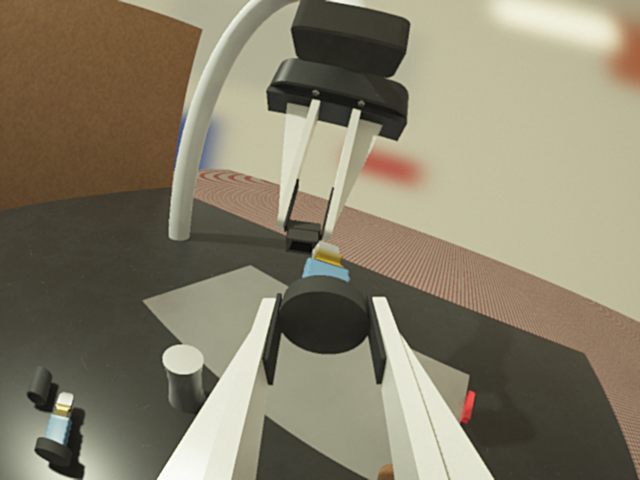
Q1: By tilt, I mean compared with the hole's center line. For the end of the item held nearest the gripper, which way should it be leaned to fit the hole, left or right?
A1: right
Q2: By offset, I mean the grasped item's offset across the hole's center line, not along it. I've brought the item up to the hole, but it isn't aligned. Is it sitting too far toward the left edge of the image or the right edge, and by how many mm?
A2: The right edge, 14.2 mm
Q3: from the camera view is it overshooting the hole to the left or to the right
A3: to the right
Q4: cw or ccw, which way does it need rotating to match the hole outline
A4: ccw
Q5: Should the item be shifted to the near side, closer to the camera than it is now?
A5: No
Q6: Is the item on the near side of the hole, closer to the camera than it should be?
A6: Yes
